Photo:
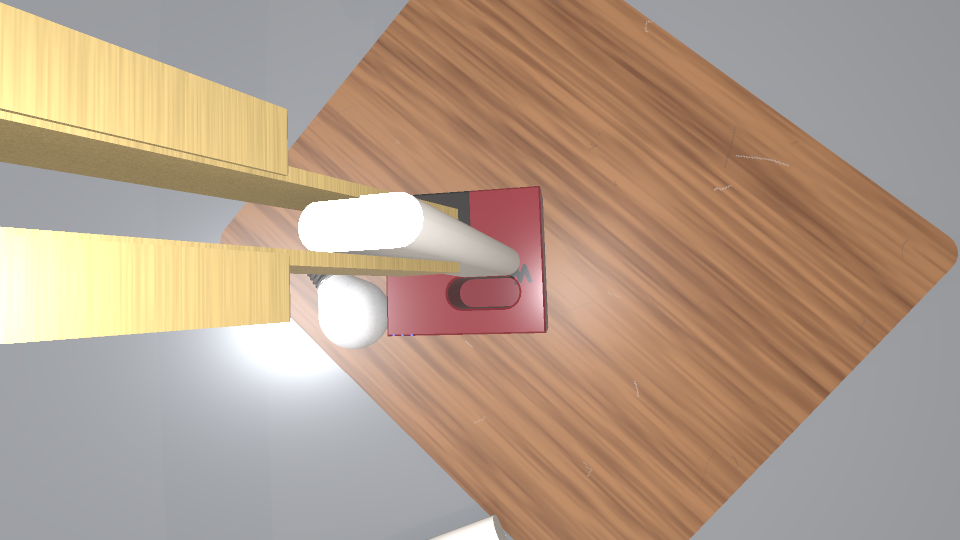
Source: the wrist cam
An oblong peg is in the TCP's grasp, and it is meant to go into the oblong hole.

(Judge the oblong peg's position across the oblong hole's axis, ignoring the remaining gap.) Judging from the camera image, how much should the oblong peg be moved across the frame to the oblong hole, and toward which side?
2.1 mm toward the left

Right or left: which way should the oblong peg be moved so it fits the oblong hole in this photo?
left

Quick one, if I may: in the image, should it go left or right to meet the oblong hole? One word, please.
left

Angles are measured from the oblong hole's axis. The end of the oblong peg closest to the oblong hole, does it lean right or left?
It leans right.

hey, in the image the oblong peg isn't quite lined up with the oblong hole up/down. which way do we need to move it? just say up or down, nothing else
down
